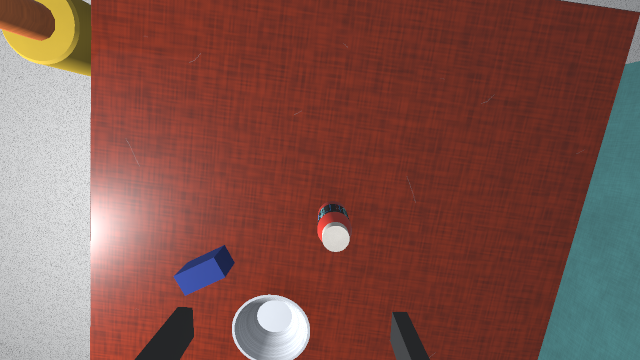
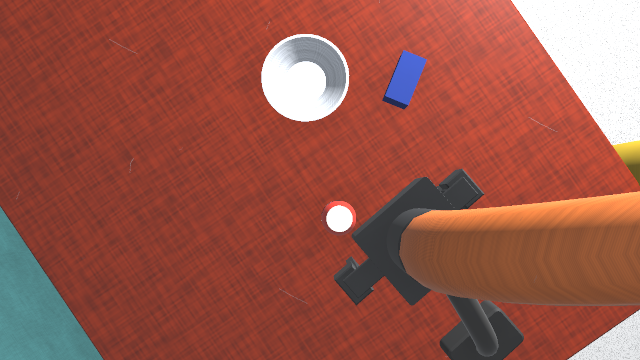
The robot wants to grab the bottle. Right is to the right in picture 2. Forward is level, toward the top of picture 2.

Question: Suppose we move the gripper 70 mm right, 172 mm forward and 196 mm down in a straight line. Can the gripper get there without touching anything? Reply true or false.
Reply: true
